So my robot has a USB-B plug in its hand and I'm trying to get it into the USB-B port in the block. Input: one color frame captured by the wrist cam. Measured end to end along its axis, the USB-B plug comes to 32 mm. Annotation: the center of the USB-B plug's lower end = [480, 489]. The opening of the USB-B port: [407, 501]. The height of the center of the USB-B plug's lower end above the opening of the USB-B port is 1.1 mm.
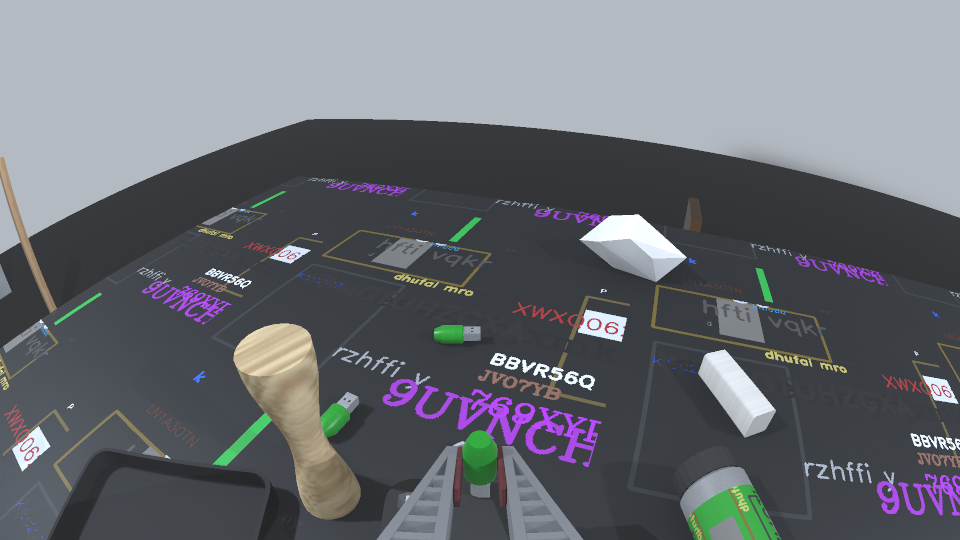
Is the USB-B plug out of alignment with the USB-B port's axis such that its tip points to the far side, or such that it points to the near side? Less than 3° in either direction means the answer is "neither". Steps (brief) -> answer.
Tip at [480, 489]
30 mm back along its center line: [479, 442]
If it were straight, that would be at [479, 442]
The difference has a component of 0.8 px to the far side
At about 2.28 px/mm, that's 0.8 / 2.28 = 0.4 mm
Its upper end leans asin(0.4 / 30) = 1° that way, so its tip points to the near side
Answer: neither

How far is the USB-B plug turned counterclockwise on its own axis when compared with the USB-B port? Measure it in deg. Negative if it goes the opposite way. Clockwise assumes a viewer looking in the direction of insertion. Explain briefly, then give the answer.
Across its tip, its midline runs from [470, 489] to [489, 489]
Matched to the USB-B port, that would run from [470, 489] to [489, 489]
So it's rolled about 0°
Answer: 0

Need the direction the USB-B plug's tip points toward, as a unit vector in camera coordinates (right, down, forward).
[0.01, 0.88, 0.48]

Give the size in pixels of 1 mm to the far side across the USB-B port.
2.1

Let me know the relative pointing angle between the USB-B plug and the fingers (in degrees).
61

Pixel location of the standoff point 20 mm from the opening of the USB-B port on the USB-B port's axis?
[400, 472]

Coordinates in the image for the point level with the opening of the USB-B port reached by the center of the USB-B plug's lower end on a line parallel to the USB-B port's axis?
[480, 490]
